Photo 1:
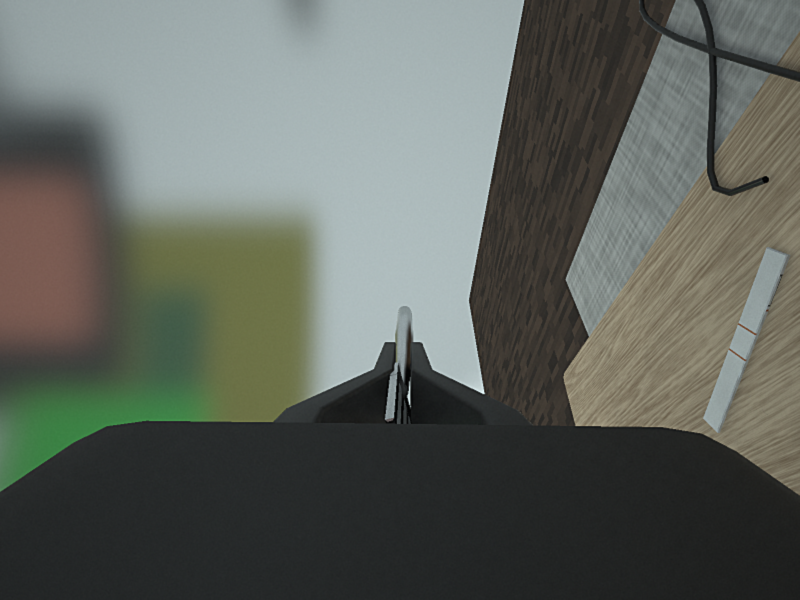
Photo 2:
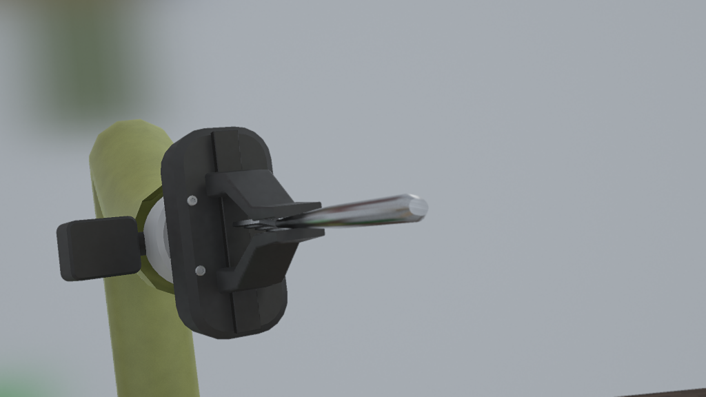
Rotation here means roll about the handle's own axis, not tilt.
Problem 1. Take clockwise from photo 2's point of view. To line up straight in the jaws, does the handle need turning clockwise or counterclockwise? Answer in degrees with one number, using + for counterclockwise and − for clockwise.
15

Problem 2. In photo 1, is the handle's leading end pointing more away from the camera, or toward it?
away

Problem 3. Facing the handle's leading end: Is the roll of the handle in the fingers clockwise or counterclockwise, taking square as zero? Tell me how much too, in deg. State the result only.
15° clockwise

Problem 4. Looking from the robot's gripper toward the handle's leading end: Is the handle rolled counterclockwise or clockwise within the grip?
counterclockwise

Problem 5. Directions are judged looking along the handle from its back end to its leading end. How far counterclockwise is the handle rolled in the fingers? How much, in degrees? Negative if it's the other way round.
15
